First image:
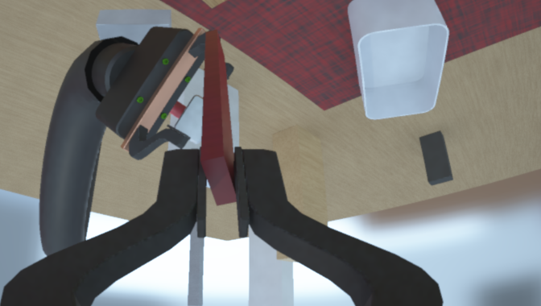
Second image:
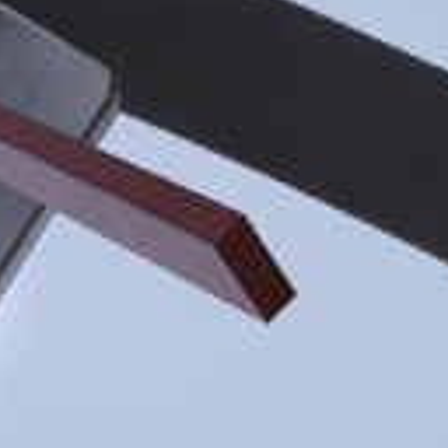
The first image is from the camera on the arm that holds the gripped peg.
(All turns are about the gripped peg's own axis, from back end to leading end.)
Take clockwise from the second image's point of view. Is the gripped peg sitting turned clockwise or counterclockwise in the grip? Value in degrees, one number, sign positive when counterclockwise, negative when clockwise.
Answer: -15
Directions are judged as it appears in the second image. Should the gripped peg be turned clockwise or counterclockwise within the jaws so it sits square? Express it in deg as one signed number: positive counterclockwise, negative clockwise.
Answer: +15
